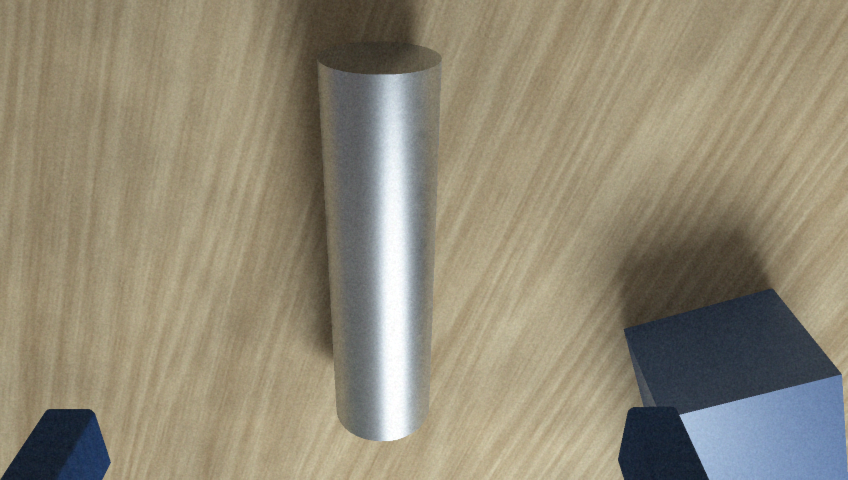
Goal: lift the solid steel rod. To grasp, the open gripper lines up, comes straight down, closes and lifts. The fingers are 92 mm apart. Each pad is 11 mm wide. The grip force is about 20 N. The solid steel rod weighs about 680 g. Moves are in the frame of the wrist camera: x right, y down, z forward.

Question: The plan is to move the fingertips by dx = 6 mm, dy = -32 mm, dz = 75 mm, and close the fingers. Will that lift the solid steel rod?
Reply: Yes

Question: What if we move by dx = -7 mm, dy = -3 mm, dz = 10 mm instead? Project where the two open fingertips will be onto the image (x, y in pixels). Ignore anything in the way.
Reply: (94, 405) and (572, 403)

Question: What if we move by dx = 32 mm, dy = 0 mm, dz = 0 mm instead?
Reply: (285, 436) and (801, 434)

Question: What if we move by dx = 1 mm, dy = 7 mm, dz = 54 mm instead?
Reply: (209, 402) and (565, 401)

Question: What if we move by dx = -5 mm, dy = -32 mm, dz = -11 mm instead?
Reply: (40, 257) and (610, 256)
